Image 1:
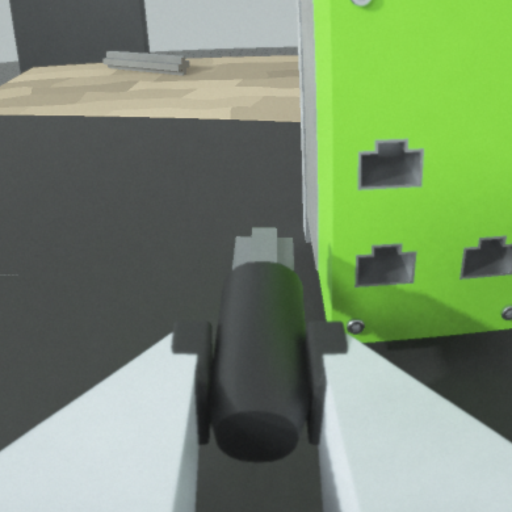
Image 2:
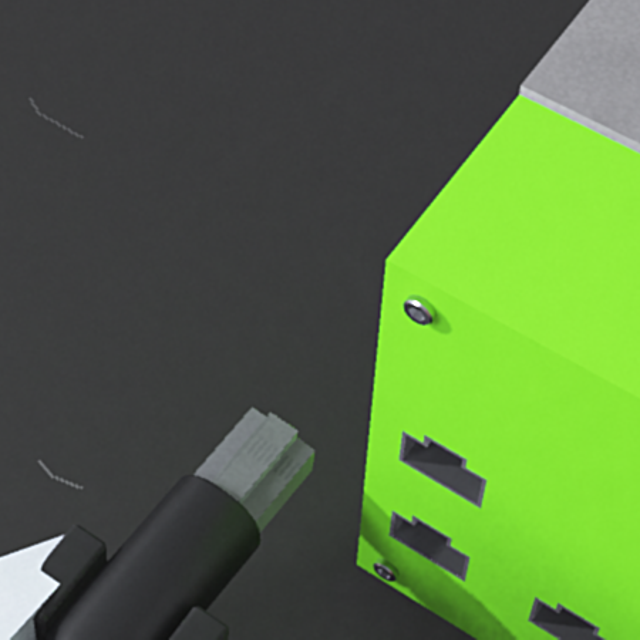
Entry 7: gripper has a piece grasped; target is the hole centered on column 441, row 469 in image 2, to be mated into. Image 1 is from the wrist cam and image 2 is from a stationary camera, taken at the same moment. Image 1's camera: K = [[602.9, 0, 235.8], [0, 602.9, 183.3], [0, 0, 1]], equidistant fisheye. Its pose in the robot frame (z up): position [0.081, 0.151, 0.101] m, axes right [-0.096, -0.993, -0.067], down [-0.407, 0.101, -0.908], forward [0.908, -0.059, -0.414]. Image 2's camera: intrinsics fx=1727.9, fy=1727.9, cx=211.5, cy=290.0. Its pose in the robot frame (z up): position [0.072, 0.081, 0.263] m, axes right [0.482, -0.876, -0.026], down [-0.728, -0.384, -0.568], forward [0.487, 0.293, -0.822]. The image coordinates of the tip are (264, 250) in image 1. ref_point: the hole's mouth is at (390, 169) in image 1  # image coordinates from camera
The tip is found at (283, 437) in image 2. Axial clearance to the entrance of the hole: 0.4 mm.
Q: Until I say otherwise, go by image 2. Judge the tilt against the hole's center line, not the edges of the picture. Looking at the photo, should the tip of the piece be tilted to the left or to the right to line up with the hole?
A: To the left.

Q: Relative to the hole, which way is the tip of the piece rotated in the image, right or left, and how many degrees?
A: Right, 2 degrees

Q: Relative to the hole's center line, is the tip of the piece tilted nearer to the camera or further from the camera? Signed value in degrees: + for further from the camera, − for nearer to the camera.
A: -1

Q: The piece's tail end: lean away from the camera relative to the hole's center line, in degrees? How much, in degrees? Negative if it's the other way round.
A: 1

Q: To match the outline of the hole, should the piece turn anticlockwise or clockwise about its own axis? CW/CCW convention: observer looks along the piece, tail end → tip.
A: Anticlockwise

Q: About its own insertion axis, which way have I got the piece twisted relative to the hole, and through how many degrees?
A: Clockwise, through 4 degrees.

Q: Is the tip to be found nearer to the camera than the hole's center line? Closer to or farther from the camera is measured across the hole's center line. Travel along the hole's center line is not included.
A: No

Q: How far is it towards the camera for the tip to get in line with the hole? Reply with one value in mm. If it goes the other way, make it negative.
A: 22.9

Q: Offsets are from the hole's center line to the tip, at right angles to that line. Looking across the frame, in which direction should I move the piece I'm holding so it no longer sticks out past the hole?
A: To the right.

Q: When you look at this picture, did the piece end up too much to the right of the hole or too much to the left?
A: left

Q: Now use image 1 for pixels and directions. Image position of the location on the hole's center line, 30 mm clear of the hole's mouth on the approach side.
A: (429, 246)

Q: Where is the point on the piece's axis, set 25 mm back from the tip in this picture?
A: (261, 325)

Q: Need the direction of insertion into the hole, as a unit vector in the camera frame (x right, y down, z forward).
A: [0.03, -0.42, 0.91]

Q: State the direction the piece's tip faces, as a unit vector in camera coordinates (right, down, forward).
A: [0.06, -0.42, 0.90]

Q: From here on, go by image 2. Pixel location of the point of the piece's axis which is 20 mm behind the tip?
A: (201, 534)

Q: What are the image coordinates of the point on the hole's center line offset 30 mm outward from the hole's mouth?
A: (319, 637)

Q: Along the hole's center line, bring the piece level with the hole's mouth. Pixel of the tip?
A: (284, 436)

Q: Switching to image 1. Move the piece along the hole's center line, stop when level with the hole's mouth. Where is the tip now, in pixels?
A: (264, 249)

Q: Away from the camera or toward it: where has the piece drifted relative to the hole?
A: Away from it

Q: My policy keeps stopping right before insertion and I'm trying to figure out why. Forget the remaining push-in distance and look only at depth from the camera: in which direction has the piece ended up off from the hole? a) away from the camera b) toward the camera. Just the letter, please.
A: a
